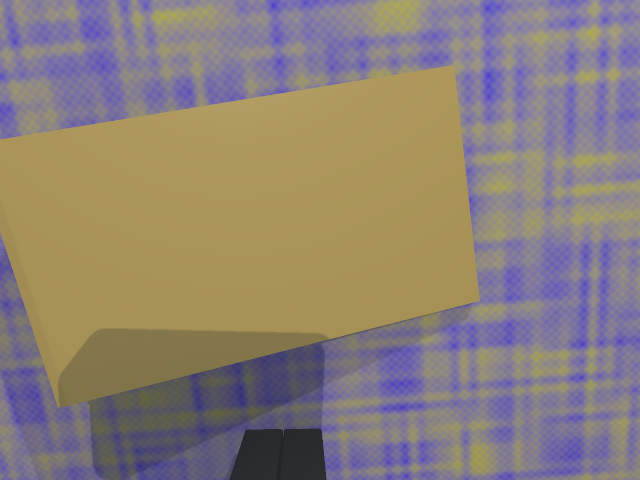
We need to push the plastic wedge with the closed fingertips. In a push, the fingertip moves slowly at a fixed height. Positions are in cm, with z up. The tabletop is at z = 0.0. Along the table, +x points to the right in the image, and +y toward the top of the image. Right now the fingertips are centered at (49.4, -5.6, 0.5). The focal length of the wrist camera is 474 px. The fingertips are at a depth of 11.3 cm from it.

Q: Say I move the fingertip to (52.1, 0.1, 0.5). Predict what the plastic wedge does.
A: It slides, and turns counterclockwise by about 30° (seen from above).

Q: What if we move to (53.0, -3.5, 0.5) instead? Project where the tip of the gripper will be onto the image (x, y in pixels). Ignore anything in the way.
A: (442, 373)
